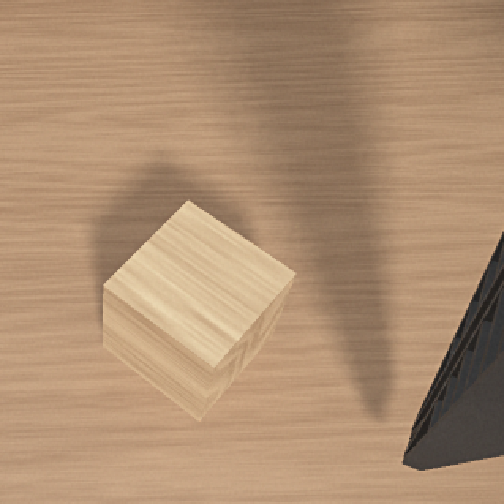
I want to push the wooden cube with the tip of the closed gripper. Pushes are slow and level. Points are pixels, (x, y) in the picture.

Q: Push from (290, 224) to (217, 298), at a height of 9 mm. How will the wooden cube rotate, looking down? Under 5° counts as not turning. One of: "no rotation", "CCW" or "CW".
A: no rotation
